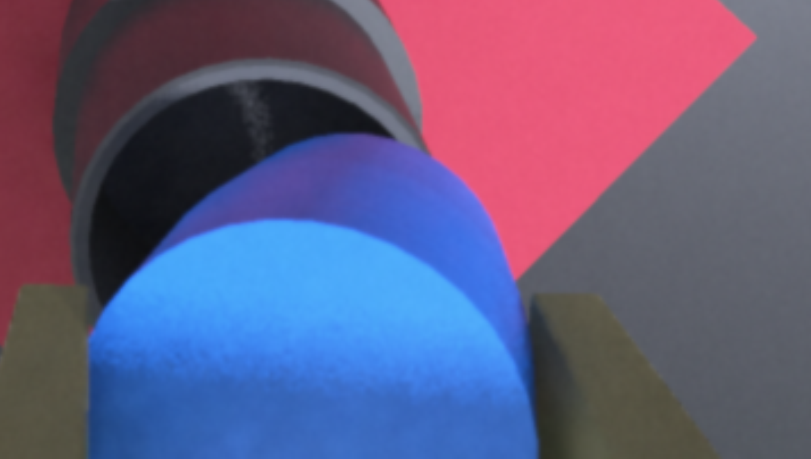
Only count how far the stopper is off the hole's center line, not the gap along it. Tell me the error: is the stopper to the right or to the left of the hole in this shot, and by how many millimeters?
To the right, 5.8 millimeters
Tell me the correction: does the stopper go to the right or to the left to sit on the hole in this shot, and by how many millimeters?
To the left, 5.8 millimeters
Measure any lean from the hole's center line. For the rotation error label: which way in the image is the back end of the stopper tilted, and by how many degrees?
Left, 13°
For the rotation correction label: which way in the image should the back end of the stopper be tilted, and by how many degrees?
Right, 13°
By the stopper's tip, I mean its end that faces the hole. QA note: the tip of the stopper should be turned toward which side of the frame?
Left
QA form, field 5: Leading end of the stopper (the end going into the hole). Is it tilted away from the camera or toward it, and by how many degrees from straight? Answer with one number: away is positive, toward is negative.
4°
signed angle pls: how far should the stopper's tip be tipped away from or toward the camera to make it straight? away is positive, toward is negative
-4°
